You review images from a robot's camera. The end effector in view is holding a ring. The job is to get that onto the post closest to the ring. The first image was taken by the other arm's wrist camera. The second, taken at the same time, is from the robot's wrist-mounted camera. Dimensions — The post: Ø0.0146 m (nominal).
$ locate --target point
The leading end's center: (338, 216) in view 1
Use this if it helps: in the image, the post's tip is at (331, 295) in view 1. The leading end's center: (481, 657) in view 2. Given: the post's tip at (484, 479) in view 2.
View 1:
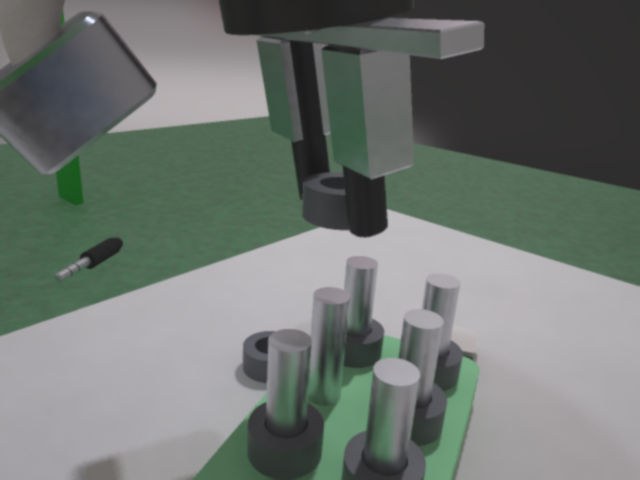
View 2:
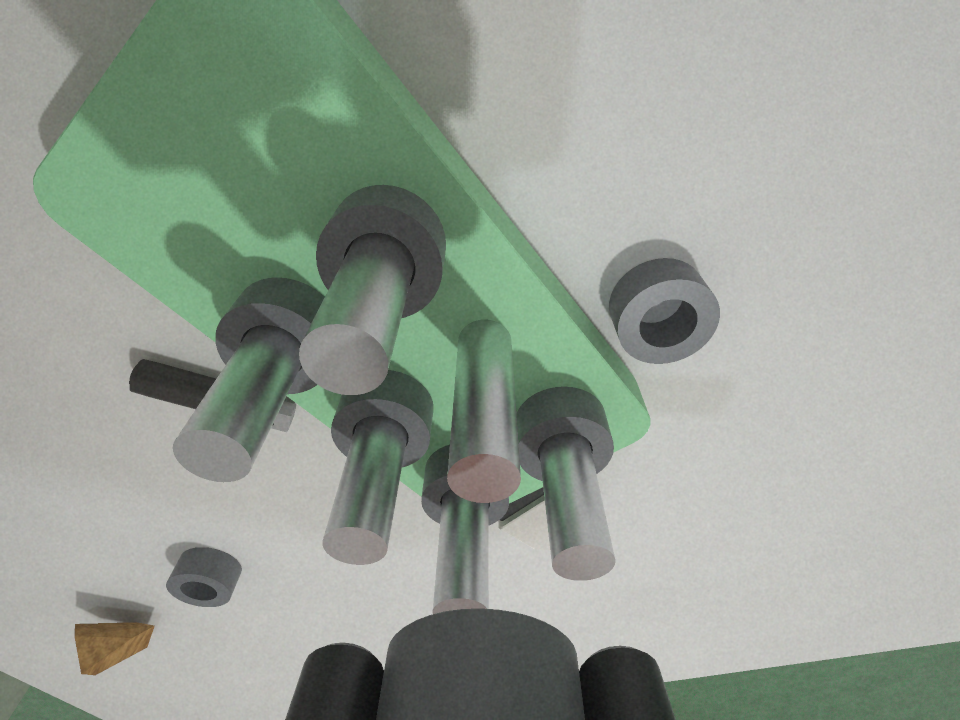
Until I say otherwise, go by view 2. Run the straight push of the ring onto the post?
Yes. It's lined up and straight, so guide it straight on.
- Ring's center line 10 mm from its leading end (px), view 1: (340, 191)
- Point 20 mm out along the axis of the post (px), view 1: (335, 248)
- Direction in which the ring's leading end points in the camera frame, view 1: [-0.05, 0.92, 0.39]
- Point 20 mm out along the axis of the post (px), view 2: (483, 573)
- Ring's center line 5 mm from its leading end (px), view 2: (481, 695)
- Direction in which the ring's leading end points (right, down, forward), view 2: [0.02, -0.58, 0.81]
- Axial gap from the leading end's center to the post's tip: 33.1 mm
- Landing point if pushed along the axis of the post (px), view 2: (483, 480)
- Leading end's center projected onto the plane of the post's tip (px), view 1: (332, 295)
